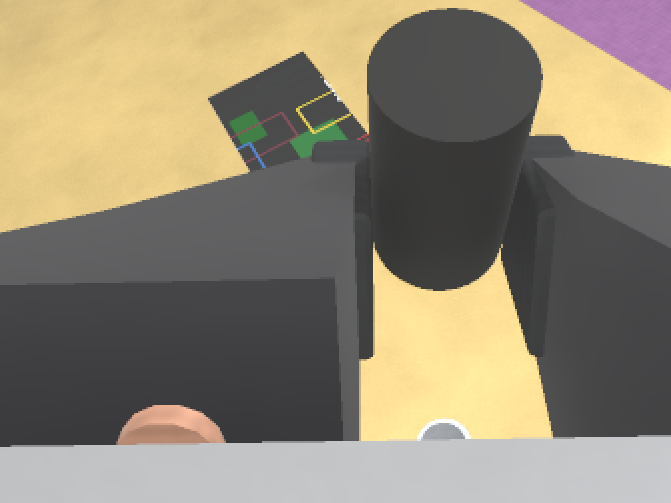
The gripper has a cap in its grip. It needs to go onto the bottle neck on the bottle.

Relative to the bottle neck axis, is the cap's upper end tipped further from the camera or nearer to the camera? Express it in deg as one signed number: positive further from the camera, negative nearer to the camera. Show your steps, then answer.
Lower end at (436, 233)
20 mm back along its center line: (447, 136)
If it were straight, that would be at (409, 115)
The difference has a component of 26.3 px nearer to the camera
At about 6.93 px/mm, that's 26.3 / 6.93 = 3.8 mm
Its upper end leans asin(3.8 / 20) = 11° that way, so its lower end points further from the camera
So: -11

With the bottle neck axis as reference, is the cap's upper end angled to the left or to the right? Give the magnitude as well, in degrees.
Right, 9 degrees
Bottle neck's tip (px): (443, 444)
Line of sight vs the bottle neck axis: 24 degrees
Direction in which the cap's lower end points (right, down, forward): [0.03, 0.55, 0.84]
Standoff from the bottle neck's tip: 60.4 mm
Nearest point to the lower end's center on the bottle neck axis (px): (376, 243)
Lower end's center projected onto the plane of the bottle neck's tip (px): (485, 439)
